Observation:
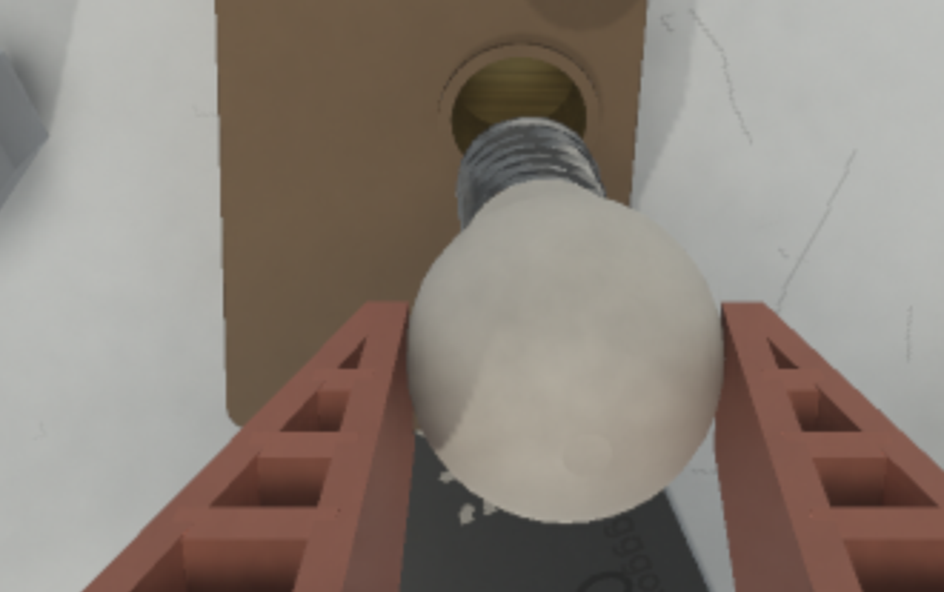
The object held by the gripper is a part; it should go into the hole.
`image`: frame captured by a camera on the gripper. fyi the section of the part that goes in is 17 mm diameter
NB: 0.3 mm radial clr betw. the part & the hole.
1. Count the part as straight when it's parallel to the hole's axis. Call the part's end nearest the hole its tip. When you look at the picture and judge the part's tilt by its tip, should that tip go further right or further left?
The tip should go further right.

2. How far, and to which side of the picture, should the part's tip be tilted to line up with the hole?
3° to the right

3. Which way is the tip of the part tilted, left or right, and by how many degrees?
Left, 3 degrees
